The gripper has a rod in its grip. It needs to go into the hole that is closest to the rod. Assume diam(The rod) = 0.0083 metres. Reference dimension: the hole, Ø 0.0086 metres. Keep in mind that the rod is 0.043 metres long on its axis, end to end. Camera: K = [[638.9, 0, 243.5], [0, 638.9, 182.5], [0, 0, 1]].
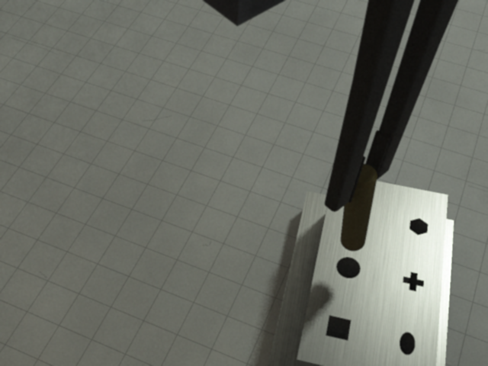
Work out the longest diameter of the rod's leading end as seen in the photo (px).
18 px
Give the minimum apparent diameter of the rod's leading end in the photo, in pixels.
16 px
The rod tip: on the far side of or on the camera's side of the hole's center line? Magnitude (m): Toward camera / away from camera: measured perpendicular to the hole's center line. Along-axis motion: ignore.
far side, 0.0005 m
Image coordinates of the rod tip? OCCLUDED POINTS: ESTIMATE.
(352, 241)
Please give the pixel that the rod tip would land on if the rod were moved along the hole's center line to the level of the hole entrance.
(345, 265)
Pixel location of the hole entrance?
(348, 267)
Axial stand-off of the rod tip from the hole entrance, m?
0.0171 m
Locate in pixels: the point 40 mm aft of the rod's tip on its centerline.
(361, 180)
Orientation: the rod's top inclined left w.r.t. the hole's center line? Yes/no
yes
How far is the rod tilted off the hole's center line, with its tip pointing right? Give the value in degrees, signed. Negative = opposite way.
3
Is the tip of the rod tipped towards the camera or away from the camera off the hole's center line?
away
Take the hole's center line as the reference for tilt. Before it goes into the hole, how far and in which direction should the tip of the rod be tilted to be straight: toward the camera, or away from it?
6° toward the camera
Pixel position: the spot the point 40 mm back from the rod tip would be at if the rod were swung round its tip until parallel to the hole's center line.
(373, 170)
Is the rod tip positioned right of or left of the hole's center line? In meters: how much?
left, 0.0011 m
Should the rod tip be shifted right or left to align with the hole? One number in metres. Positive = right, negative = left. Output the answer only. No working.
0.0011
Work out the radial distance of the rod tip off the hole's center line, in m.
0.0012 m
